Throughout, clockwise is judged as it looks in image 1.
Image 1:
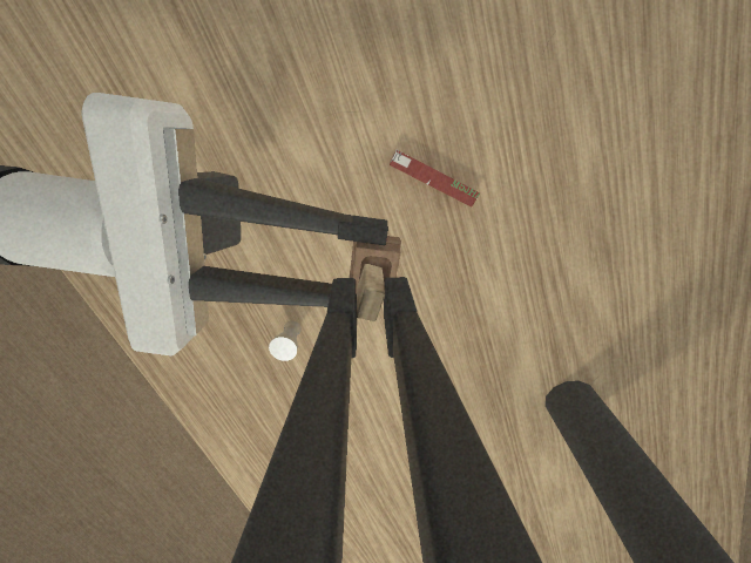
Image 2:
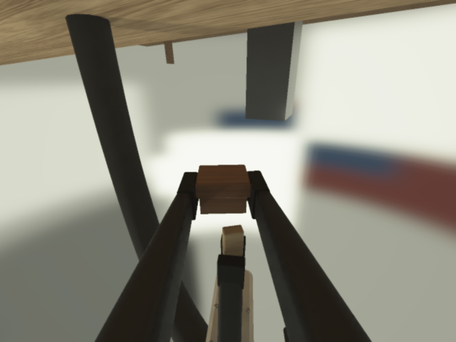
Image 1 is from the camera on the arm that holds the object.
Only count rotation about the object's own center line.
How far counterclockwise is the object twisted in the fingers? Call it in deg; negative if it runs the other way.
-17

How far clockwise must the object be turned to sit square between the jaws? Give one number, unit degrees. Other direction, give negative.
-17

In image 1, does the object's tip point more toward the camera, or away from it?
Away
